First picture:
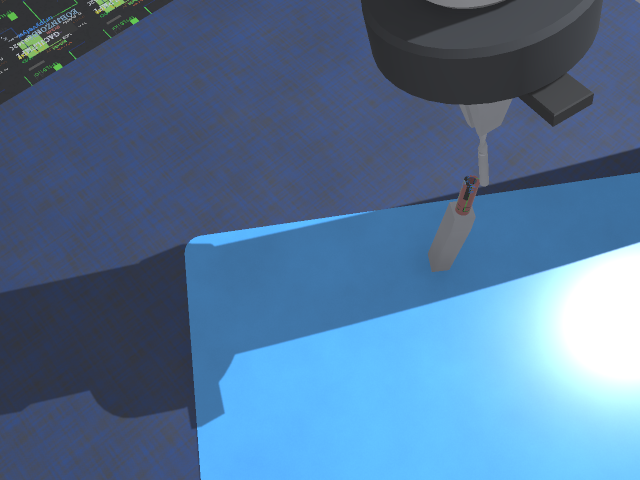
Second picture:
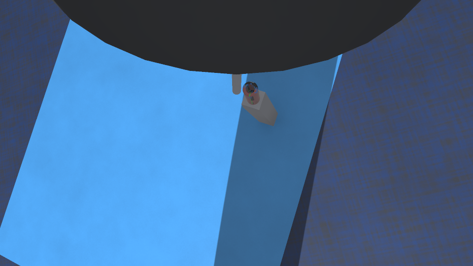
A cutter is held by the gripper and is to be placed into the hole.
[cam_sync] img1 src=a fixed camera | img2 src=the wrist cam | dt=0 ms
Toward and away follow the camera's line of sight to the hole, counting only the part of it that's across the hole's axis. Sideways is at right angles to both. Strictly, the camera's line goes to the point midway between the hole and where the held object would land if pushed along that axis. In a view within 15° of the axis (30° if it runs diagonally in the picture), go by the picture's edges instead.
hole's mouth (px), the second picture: (250, 88)
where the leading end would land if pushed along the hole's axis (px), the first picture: (482, 188)

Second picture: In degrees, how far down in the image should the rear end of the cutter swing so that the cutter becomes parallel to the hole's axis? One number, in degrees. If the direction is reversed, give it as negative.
12.2

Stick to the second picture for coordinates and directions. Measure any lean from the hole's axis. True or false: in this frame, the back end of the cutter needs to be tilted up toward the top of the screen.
False
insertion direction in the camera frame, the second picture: [0.12, 0.07, 0.99]

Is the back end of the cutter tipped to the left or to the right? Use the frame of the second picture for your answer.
right
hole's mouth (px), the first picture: (472, 180)
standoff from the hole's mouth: 4 mm

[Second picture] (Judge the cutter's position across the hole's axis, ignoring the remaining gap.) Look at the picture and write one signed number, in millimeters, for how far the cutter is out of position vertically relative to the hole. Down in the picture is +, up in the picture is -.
+2 mm

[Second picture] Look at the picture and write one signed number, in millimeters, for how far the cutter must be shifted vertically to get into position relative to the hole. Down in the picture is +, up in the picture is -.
-2 mm
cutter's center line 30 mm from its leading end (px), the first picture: (482, 145)
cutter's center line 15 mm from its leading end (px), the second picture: (236, 77)

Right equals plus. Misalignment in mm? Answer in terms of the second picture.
-7 mm
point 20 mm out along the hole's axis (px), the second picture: (247, 79)
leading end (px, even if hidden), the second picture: (236, 91)
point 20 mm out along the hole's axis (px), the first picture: (480, 155)
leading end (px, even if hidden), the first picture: (484, 183)
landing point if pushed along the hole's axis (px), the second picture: (237, 92)

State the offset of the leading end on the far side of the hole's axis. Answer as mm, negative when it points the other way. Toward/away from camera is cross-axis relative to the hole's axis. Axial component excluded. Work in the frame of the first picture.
-3
